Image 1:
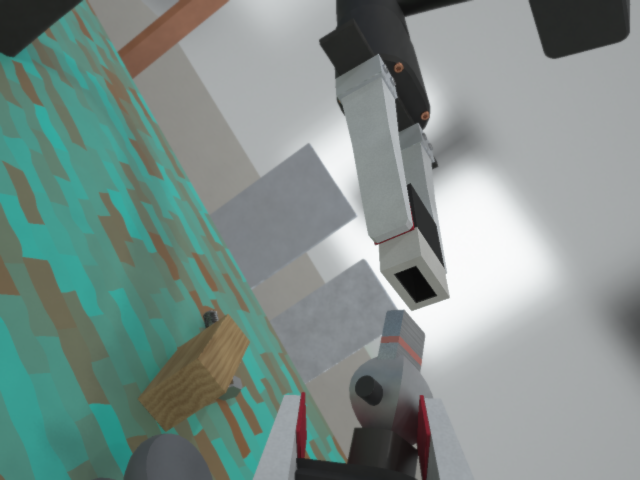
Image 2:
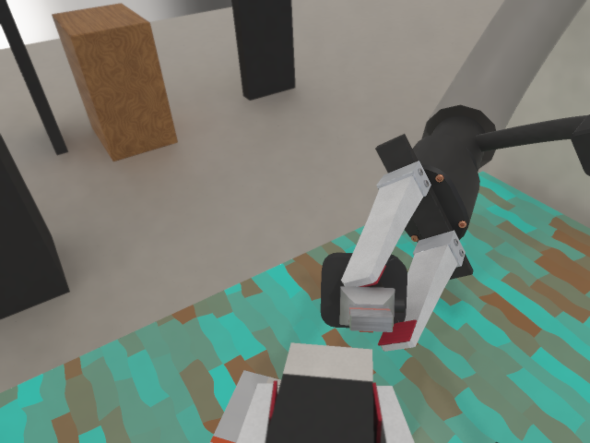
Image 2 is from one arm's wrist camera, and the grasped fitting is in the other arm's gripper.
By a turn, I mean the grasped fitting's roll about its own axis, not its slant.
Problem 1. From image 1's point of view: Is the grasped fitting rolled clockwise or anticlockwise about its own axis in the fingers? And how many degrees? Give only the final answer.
30.9° anticlockwise
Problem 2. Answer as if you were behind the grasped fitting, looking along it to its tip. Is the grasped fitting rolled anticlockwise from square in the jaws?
Yes
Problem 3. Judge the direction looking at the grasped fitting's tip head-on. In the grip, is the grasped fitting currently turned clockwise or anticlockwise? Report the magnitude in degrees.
30.9° clockwise
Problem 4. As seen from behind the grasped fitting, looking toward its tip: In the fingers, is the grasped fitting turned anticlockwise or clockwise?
Anticlockwise
